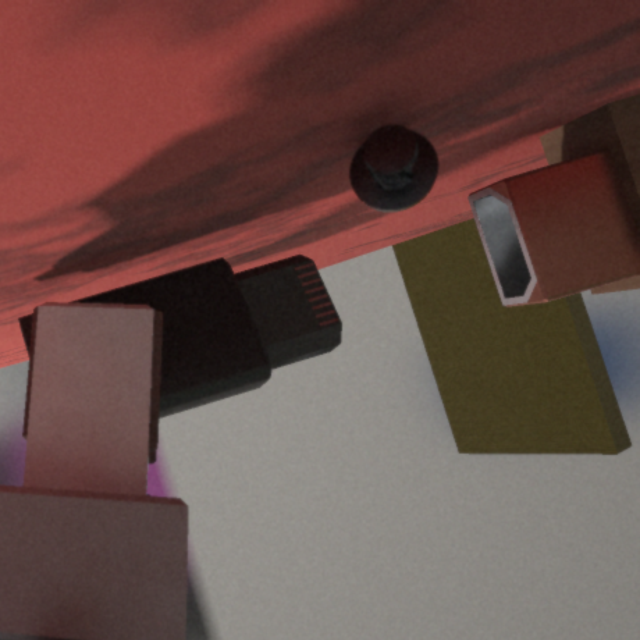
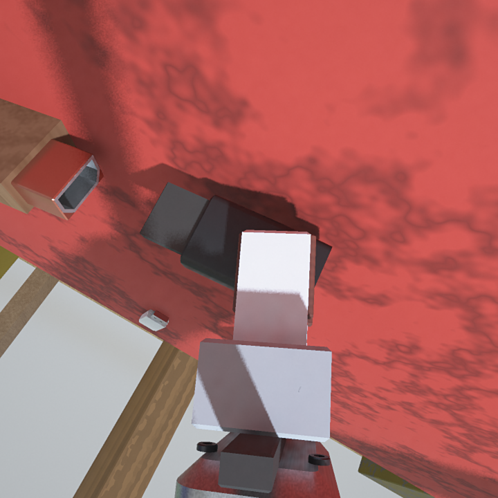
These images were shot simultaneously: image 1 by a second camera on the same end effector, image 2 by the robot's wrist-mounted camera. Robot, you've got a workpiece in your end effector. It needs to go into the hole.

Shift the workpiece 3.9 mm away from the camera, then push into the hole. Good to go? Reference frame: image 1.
No. That move goes the wrong way. Swing the workpiece's back end 6° away from the camera, pivoting on its leading end. Turn it 15° clockwise, as seen from its back end. Shift the workpiece 3.9 mm toward the camera. Then push it straight in.
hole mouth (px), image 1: [503, 245]
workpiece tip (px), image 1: [319, 299]
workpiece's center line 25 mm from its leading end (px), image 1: [191, 337]
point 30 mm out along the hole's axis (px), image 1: [337, 294]
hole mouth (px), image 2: [80, 187]
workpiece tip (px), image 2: [157, 211]
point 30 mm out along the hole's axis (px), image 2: [154, 216]
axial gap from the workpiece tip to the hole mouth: 31.8 mm
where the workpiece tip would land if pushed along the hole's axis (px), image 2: [76, 179]
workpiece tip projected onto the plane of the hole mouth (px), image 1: [490, 249]
